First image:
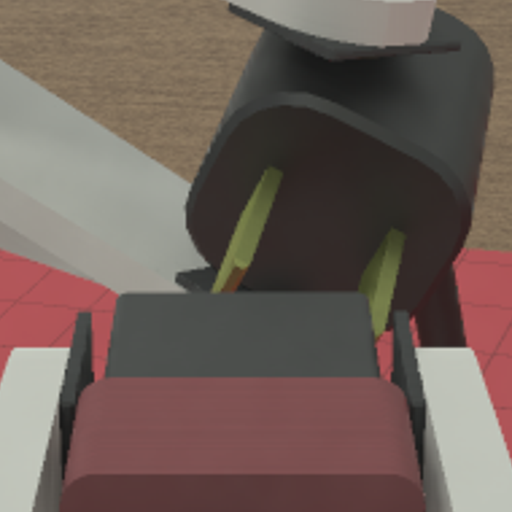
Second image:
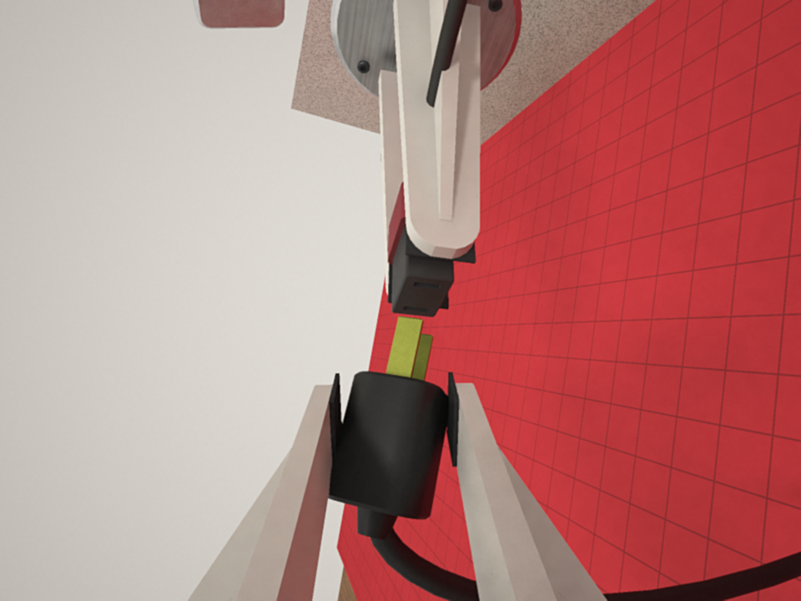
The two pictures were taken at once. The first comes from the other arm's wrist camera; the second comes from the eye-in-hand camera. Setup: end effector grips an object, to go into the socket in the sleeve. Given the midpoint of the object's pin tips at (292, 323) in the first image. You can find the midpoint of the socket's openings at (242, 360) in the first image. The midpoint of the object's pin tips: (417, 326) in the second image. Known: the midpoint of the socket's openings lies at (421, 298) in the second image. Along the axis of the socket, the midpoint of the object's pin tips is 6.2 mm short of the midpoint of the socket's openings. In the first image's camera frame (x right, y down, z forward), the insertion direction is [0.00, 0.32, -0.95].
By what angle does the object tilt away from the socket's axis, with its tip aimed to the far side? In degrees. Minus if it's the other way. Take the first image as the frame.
+8.9

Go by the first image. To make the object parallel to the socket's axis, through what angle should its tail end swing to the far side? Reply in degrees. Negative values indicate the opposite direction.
+8.9

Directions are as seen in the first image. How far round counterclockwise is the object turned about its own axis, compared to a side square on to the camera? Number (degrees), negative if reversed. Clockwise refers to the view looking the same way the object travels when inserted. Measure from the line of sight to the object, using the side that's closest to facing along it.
+11.1

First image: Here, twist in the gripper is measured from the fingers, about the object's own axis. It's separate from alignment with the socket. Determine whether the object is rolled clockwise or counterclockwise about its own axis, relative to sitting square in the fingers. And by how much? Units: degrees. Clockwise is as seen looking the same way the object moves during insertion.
15.6° counterclockwise

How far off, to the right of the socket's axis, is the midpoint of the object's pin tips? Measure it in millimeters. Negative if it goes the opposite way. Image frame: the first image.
+4

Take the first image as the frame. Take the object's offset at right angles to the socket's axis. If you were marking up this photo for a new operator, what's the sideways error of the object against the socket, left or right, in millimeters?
Right, 4 mm

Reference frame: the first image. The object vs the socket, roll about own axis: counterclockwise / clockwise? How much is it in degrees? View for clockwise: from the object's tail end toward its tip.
25.2° counterclockwise
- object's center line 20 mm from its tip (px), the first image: (330, 200)
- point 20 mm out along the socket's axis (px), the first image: (242, 256)
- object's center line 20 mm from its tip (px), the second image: (401, 401)
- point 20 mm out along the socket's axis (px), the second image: (421, 369)
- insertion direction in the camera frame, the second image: [0.02, -0.87, 0.50]
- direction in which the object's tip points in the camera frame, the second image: [0.21, -0.92, 0.33]
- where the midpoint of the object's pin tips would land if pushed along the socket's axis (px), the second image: (417, 305)
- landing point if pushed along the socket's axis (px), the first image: (294, 358)
